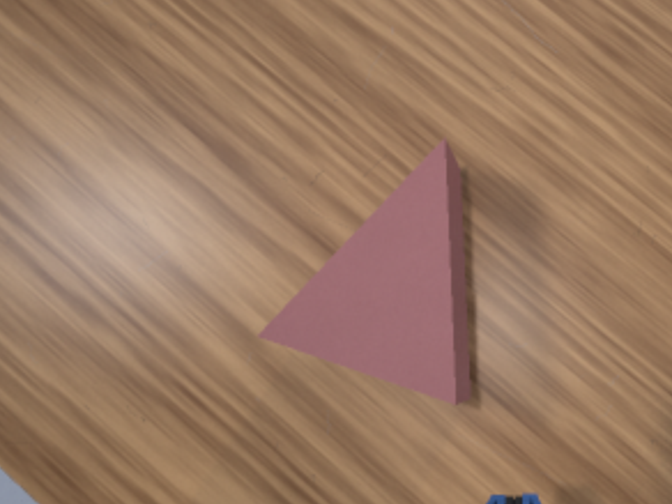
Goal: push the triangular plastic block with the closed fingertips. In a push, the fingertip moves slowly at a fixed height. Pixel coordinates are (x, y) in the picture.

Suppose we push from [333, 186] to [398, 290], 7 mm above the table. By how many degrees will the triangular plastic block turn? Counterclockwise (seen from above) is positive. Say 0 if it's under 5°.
0
